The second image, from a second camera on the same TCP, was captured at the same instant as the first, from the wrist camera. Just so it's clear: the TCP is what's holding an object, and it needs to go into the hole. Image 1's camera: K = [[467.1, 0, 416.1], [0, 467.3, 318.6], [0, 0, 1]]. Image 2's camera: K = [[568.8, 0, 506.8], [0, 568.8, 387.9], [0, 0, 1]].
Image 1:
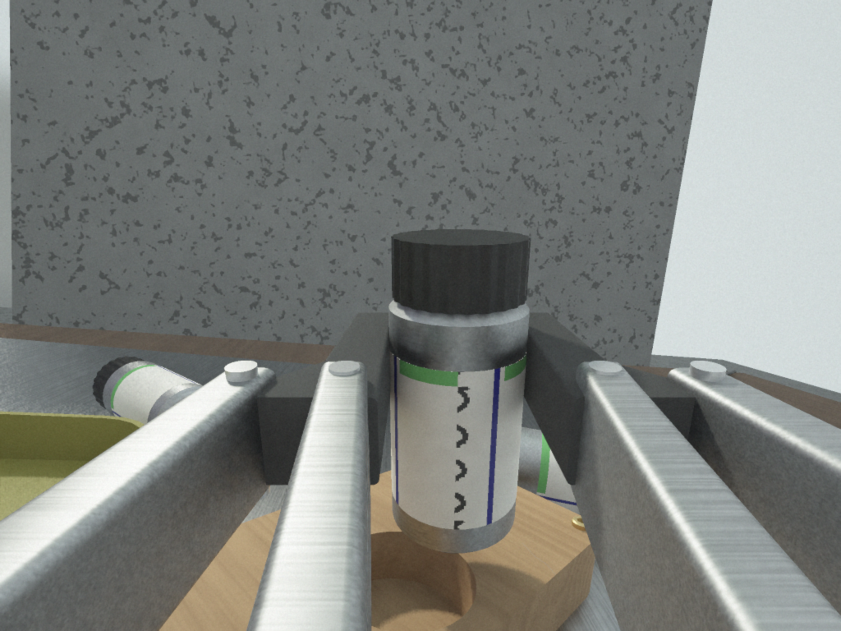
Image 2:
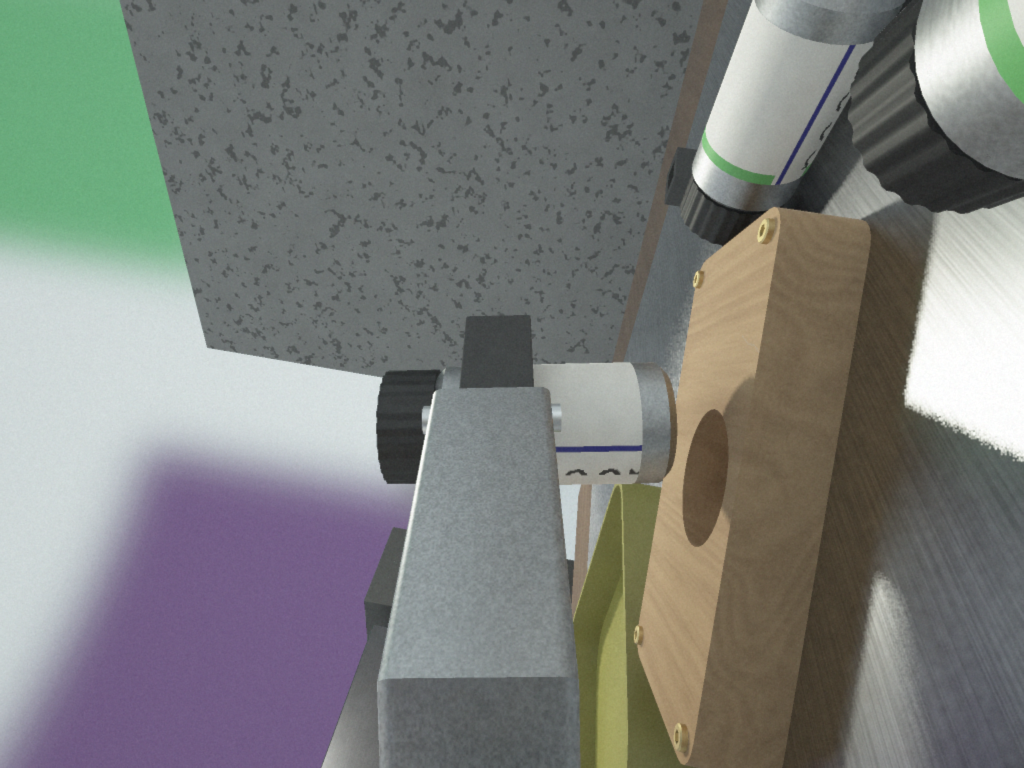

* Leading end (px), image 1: [452, 513]
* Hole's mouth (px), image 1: [403, 574]
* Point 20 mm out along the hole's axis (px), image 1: [412, 490]
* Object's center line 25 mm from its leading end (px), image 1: [455, 417]
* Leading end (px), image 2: [662, 422]
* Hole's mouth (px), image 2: [702, 476]
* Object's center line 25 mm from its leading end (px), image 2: [555, 424]
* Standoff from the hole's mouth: 12.1 mm
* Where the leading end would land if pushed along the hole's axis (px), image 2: [715, 430]
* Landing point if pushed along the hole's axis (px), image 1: [446, 561]
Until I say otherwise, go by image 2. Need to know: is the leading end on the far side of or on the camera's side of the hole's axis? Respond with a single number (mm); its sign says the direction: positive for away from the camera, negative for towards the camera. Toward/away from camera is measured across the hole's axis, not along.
-3.9
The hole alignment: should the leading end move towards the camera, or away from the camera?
Away
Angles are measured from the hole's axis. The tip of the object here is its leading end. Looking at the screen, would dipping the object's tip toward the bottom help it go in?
Yes
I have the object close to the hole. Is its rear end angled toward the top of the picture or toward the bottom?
Bottom
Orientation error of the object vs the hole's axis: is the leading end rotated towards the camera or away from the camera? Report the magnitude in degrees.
1 deg away
